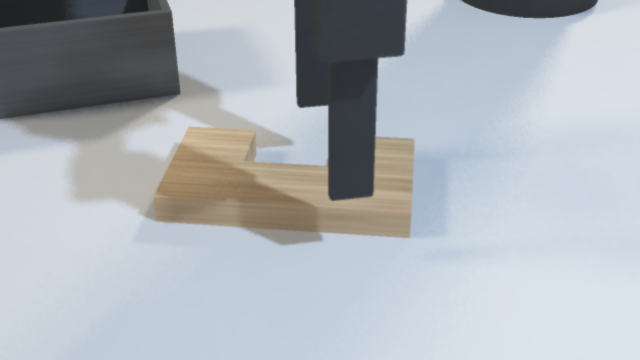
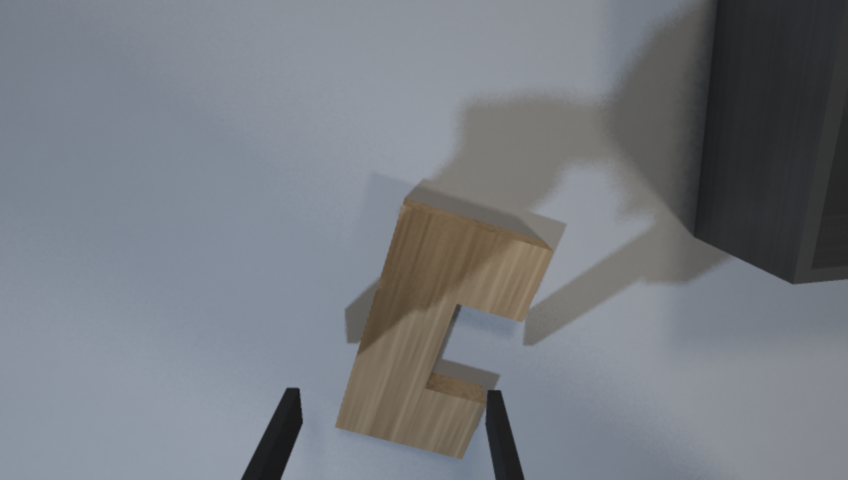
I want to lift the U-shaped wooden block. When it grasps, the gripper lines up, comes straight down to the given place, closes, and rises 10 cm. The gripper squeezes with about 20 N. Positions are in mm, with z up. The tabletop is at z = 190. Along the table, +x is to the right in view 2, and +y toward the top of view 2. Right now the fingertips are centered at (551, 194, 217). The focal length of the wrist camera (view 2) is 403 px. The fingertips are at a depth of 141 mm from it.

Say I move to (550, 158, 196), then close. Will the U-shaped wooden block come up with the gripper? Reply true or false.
false

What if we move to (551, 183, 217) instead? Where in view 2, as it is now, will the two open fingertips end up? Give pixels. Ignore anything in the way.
(305, 428) and (484, 430)

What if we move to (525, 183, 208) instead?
(242, 410) and (411, 412)

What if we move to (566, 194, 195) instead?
(354, 364) and (513, 366)

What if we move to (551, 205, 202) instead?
(311, 352) and (481, 354)

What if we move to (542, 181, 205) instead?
(290, 407) and (455, 409)
